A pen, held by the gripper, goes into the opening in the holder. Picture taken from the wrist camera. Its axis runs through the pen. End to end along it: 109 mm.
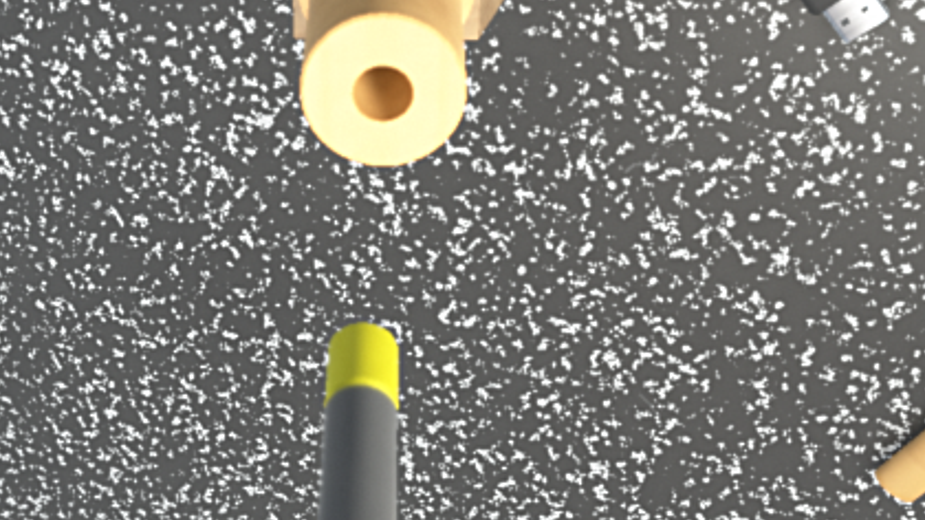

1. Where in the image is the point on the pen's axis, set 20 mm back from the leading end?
[358, 475]
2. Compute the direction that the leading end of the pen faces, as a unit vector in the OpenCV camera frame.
[0.02, -0.71, 0.70]
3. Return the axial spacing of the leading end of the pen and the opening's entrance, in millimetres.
55.4 mm
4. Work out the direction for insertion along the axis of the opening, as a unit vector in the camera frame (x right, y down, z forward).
[0.02, -0.71, 0.70]
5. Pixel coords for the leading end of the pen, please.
[363, 345]
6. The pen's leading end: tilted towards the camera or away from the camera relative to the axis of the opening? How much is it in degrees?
0°
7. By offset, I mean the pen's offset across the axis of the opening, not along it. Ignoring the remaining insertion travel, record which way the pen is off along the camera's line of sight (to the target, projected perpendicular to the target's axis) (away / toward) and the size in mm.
Toward, 2.0 mm
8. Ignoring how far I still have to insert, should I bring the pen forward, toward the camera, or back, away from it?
I should bring it back.
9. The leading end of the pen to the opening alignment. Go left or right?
Right
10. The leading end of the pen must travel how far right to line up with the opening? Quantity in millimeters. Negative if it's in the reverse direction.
1.4
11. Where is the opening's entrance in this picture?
[383, 93]
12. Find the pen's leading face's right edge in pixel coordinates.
[388, 345]
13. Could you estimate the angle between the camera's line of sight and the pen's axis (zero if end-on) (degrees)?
37°
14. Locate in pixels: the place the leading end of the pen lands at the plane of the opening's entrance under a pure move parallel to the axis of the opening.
[372, 78]
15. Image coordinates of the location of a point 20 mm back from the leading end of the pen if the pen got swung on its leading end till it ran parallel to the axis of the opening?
[358, 475]
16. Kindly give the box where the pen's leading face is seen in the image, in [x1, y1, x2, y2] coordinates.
[338, 325, 387, 364]
